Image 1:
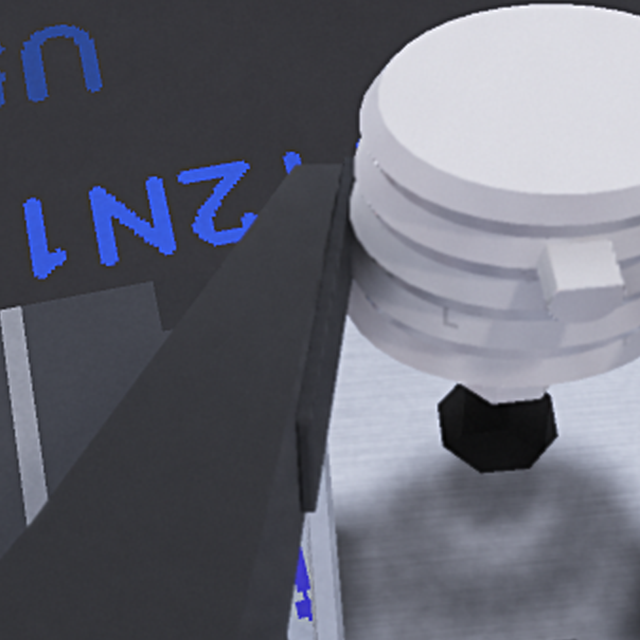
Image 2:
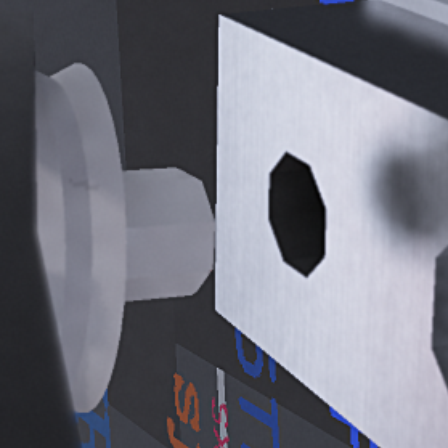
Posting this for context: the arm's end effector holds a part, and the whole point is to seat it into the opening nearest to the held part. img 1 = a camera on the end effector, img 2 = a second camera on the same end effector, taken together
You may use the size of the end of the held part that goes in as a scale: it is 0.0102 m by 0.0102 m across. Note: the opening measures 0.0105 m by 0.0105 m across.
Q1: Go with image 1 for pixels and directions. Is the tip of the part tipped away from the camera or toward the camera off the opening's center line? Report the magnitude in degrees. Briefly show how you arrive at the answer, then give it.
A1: If it were straight, the part would be seen about 35° from end-on
It's seen about 36° from end-on
Its back end leans 36 - 35 = 1° away from the camera, so its tip points toward the camera
Answer: 1 degree toward

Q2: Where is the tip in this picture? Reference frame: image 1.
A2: (504, 354)

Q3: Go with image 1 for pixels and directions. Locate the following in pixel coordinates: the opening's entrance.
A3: (497, 420)

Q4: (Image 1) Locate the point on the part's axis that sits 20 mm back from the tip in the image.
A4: (535, 206)

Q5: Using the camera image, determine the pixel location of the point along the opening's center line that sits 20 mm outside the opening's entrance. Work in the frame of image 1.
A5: (510, 287)

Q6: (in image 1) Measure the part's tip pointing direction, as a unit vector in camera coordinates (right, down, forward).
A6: [-0.13, 0.69, 0.71]

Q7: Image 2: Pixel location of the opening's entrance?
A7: (296, 214)

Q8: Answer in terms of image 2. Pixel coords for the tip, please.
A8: (189, 230)

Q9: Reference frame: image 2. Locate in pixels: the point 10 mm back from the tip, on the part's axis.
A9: (80, 238)

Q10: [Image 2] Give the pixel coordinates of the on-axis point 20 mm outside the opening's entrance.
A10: (85, 246)

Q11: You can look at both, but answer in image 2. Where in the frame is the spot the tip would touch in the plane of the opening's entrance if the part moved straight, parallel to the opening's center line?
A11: (296, 214)

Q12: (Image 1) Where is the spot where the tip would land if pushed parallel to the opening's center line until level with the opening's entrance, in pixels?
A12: (497, 420)
